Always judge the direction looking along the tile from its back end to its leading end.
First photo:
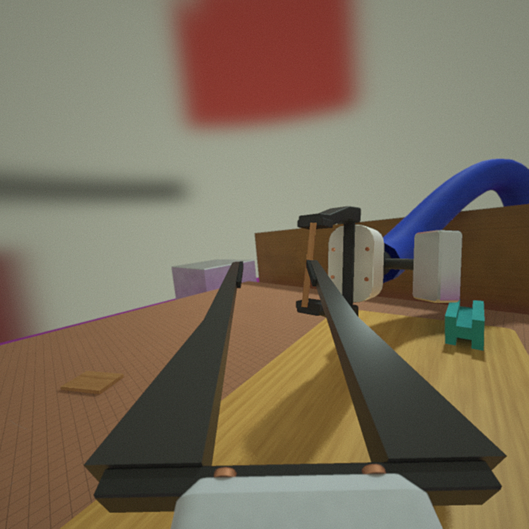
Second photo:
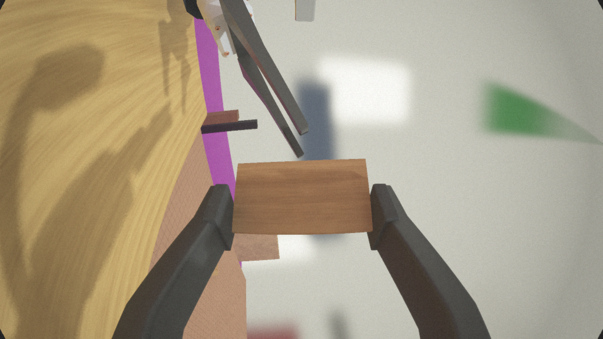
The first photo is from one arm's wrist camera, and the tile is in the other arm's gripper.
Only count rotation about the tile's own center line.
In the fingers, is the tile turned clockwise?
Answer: No

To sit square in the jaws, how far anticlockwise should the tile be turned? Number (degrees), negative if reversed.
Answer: -5

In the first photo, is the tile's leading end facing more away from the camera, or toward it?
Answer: Toward
